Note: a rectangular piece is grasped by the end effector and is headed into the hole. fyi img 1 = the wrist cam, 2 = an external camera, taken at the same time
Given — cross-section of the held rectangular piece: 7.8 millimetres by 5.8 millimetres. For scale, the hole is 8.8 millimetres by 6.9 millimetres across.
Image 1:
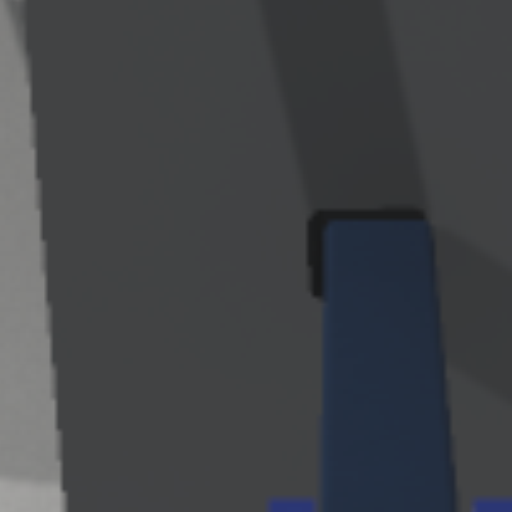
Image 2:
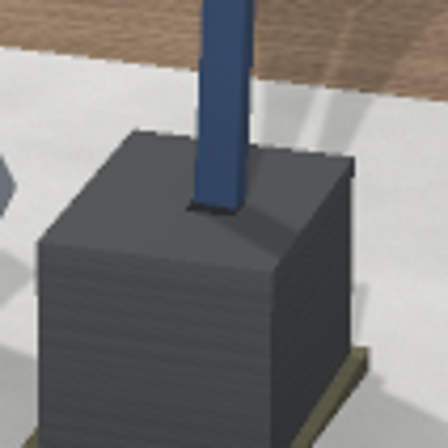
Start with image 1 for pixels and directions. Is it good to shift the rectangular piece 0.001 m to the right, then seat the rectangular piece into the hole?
Not yet. That move goes the wrong way. Tilt the rectangular piece's rear end 2° to the left, pivoting on its leading end. Twist it 2° anticlockwise, as seen from its rear end. Shift the rectangular piece 0.001 m to the left. Then push it straight in.
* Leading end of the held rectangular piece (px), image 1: (379, 259)
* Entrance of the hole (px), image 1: (368, 254)
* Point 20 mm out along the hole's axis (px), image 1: (358, 339)
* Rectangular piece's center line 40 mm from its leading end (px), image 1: (385, 458)
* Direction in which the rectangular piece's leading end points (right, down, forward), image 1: [0.00, -0.39, 0.92]
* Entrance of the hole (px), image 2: (215, 205)
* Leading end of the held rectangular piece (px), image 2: (220, 198)
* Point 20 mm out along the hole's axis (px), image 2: (216, 98)
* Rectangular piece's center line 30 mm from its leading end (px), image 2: (227, 38)
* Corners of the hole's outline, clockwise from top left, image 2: (197, 194), (246, 200), (233, 217), (183, 210)
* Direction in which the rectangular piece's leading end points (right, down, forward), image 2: [-0.10, 0.94, 0.34]
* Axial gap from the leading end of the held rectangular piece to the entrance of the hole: 0.001 m
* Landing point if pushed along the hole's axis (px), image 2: (220, 206)
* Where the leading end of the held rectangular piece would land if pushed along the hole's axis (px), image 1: (379, 253)
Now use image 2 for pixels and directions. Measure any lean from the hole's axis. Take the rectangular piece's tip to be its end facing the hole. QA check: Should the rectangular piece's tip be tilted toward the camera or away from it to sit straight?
The tip should be tilted 2° toward the camera.
